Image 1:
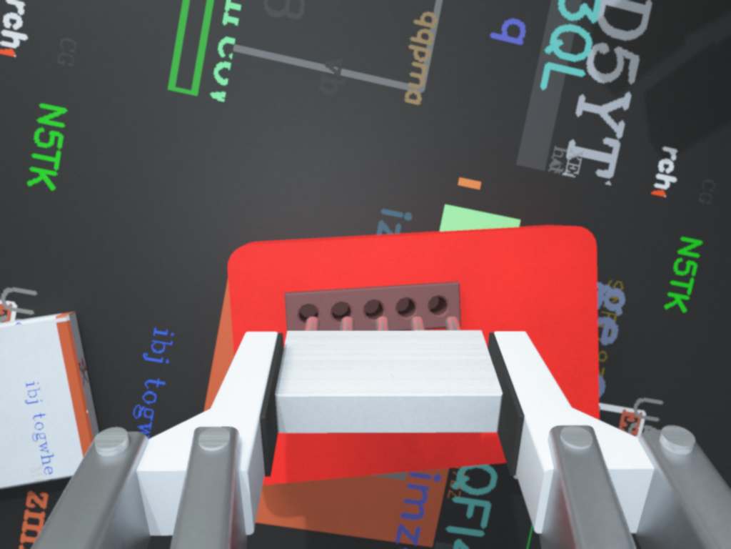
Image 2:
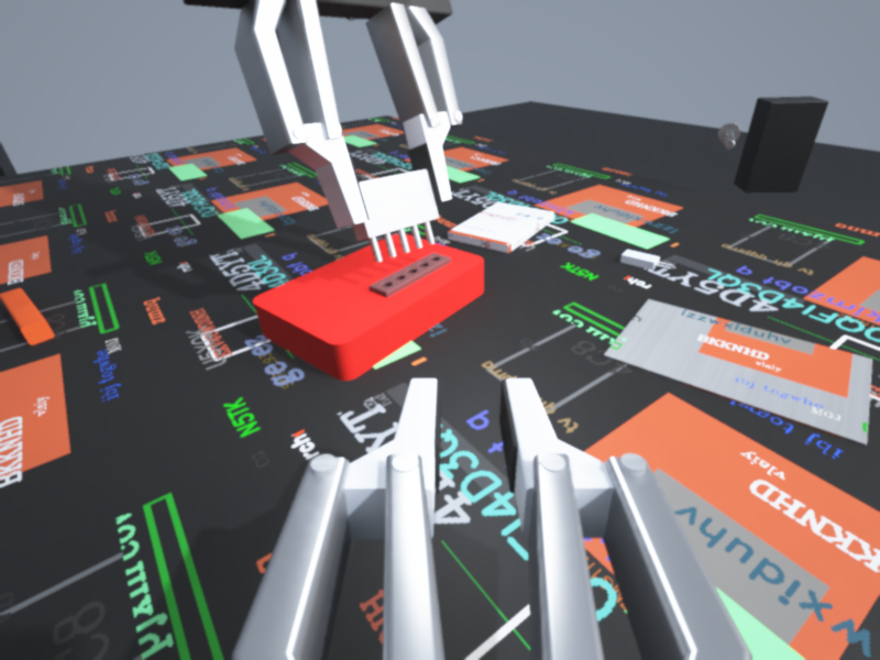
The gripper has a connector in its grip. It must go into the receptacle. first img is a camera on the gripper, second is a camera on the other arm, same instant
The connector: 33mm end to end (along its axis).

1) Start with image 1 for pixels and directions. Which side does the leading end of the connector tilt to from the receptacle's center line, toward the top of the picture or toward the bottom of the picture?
up
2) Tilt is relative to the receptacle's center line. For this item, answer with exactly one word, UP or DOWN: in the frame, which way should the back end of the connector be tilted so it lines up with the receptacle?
UP
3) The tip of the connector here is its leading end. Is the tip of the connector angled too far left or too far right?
Too far right
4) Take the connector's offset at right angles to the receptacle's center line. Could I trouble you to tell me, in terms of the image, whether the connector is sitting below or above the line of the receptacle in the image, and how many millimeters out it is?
Below, 1.4 mm
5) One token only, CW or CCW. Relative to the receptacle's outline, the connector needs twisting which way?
CCW
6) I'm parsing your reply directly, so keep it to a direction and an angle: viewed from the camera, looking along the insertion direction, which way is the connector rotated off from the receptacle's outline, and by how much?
clockwise 2°
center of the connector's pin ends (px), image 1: (382, 322)
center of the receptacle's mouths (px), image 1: (374, 310)
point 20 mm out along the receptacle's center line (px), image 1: (384, 325)
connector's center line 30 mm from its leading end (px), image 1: (387, 405)
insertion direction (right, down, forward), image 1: [-0.10, -0.10, 0.99]
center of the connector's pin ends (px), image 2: (406, 252)
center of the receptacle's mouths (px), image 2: (411, 270)
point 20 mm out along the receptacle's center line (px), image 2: (407, 229)
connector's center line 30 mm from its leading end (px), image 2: (387, 184)
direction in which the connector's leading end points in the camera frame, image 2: [0.25, 0.93, 0.26]
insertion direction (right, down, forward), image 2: [0.04, 0.83, 0.55]
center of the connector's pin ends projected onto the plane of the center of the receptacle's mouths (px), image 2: (408, 270)
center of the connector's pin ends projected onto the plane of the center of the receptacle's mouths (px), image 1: (377, 316)
